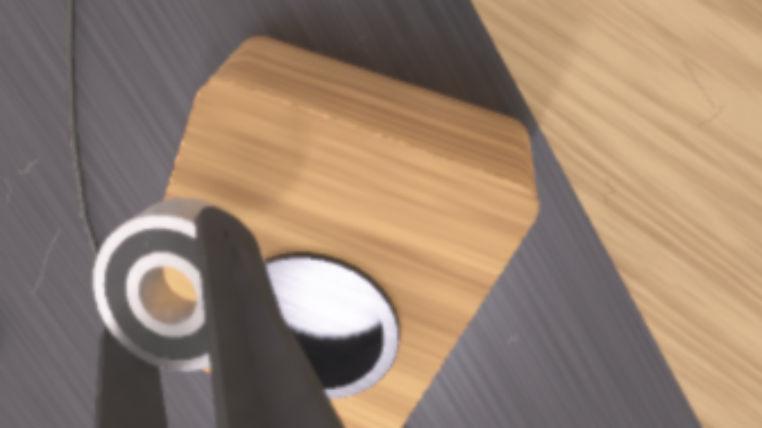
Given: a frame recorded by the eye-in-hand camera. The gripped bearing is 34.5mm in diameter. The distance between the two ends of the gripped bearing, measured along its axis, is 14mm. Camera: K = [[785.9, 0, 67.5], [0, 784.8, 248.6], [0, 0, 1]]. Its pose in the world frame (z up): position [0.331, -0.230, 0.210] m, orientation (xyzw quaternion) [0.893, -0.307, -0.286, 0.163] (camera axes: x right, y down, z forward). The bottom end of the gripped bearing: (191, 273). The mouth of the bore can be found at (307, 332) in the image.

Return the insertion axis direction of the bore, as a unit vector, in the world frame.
[0.00, 0.00, -1.00]

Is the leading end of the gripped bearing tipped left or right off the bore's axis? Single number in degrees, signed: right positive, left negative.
7

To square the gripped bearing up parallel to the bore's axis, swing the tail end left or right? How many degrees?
Right, 7°

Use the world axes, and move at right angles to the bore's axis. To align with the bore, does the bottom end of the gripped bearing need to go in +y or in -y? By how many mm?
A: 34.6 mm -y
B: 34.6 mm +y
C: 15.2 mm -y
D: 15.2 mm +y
A

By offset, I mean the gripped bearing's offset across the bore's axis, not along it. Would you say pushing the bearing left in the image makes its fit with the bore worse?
Yes

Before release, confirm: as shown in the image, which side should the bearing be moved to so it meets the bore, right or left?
Right

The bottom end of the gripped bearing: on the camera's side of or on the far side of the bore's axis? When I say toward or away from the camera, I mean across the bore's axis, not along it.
Camera's side

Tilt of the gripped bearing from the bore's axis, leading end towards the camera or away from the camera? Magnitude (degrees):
Away, 7°

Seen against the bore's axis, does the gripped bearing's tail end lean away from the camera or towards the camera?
Towards
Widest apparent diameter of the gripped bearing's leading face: 157 px
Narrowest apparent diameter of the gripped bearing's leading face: 136 px
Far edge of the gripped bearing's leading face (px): (166, 334)
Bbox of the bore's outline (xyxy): [237, 269, 384, 389]
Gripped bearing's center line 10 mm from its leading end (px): (173, 289)
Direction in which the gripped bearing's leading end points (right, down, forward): [0.49, -0.31, 0.81]
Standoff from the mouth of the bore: 22.7 mm
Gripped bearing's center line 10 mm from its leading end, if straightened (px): (177, 296)
